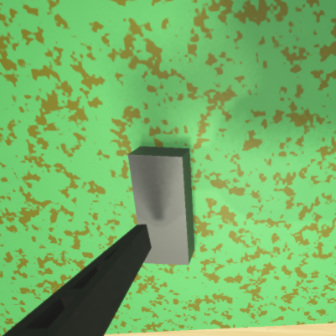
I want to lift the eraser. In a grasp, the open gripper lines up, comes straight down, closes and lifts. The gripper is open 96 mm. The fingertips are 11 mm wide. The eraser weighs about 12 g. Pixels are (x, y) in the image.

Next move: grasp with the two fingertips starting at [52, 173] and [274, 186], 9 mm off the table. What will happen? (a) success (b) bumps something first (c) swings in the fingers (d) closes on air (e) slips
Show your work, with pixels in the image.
Way in: clear.
The fingers overlap it by 3 mm from their tips.
Width at the pads: 21 mm
Once gripped, the pads press on it head-on.
Weight: about 12 g
Center of mass: [165, 207], 16 mm horizontally from the middle of where it's gripped
The pads can hold that.
Answer: a
